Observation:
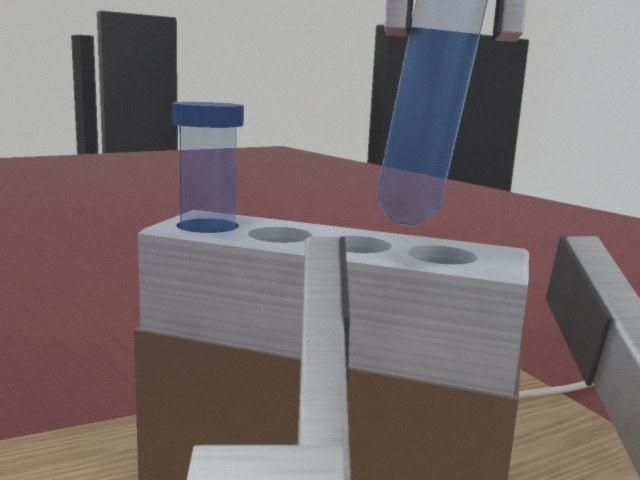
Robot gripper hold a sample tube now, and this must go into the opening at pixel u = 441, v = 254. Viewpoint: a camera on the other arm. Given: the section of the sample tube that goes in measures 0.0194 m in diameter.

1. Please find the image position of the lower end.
(403, 223)
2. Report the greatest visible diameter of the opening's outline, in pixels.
71 px
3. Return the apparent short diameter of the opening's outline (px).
18 px
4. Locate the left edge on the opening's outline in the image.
(406, 251)
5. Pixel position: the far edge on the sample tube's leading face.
(403, 222)
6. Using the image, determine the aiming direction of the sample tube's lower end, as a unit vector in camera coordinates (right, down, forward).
[-0.17, 0.95, 0.26]
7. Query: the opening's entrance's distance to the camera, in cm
21.2 cm
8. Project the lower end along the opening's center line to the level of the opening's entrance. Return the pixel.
(400, 258)
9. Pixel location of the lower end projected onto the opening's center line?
(445, 220)
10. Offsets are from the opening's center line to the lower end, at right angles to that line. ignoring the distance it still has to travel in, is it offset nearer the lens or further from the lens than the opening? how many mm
nearer the lens, 9.6 mm
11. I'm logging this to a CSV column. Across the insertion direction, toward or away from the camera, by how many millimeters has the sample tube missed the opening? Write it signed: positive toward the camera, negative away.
9.6
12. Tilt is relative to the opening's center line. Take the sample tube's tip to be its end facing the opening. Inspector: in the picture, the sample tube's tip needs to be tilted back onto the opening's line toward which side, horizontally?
Right
